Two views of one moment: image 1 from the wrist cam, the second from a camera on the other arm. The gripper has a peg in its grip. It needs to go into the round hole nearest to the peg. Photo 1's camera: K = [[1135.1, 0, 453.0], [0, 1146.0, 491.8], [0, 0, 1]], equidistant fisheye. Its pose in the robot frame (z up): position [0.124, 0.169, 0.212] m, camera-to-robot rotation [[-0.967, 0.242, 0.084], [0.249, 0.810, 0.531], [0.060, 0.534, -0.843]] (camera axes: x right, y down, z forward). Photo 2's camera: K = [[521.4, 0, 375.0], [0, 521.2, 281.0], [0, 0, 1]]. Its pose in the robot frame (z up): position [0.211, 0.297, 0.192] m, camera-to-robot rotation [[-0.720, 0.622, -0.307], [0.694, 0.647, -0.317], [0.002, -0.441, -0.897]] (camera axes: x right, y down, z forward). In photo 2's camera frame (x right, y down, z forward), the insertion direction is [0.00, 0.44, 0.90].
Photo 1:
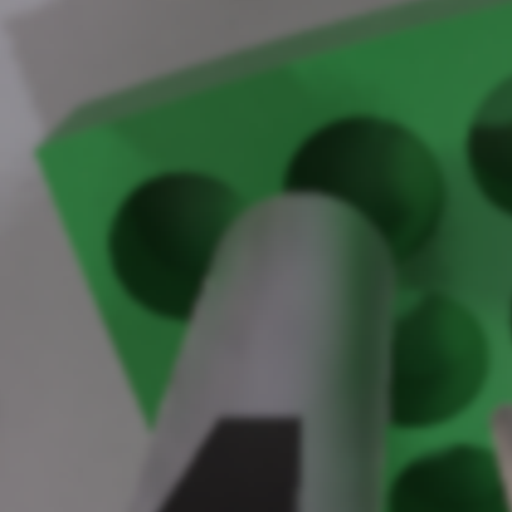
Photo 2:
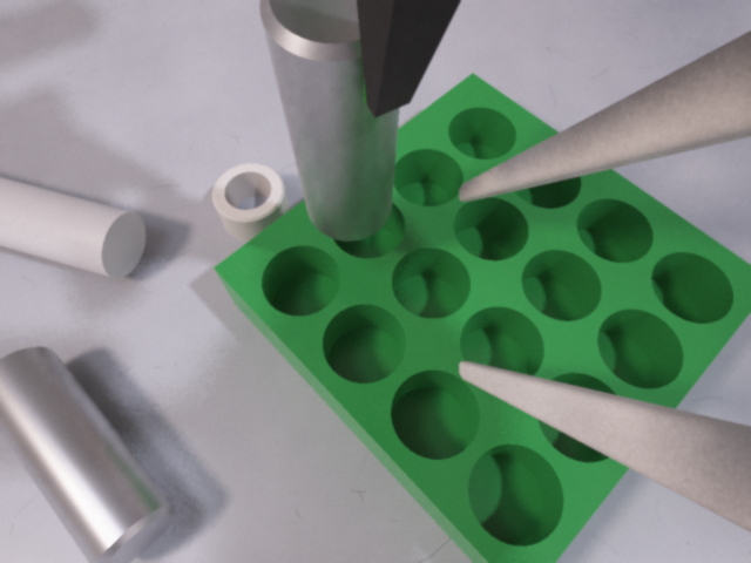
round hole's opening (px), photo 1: [363, 195]
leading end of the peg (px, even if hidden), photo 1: [305, 271]
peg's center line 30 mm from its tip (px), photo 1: [282, 381]
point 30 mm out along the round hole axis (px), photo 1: [360, 259]
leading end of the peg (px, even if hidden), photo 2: [349, 205]
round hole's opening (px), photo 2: [367, 225]
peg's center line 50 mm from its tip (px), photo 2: [341, 97]
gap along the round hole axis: 24 mm
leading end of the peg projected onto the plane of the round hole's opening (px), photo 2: [352, 243]
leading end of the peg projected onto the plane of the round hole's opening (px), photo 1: [313, 219]

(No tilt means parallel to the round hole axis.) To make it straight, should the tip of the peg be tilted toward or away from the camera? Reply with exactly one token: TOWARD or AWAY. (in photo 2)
TOWARD

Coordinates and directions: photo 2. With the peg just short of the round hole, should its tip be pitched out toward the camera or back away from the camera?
Out toward the camera

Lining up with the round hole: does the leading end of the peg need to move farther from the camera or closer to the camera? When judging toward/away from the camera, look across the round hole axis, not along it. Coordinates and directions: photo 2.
farther

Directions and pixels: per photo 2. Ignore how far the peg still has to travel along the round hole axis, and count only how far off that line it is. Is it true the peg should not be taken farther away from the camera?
No
